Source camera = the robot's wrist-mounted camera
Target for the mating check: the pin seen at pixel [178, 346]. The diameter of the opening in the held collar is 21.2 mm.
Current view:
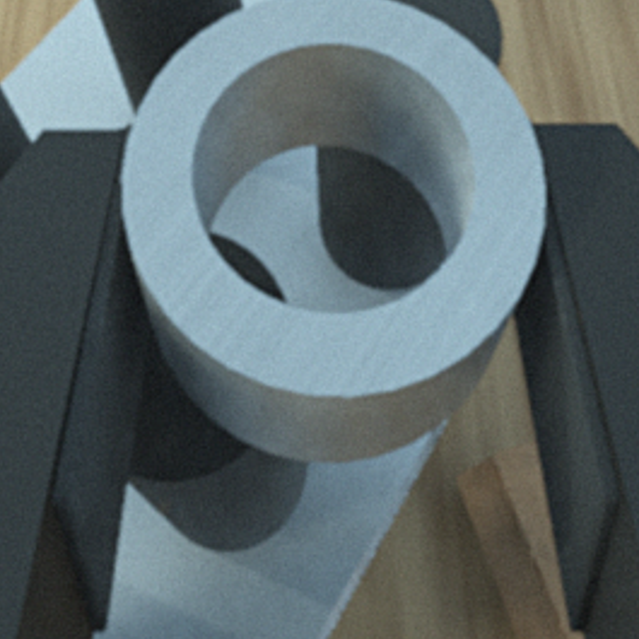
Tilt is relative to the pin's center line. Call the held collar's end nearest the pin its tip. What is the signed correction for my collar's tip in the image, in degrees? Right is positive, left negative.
3°
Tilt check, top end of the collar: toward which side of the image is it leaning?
Right
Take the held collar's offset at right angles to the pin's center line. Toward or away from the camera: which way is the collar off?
Away from the camera
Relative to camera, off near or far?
Far
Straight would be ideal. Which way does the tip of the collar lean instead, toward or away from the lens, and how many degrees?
Toward the lens, 3°
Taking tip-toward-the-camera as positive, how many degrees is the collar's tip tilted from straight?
3 degrees
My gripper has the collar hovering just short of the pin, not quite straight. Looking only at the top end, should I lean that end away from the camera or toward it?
Toward the camera.
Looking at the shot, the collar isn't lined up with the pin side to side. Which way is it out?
Right
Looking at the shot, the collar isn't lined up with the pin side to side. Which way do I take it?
Left
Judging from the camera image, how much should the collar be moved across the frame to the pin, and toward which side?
14.3 mm toward the left
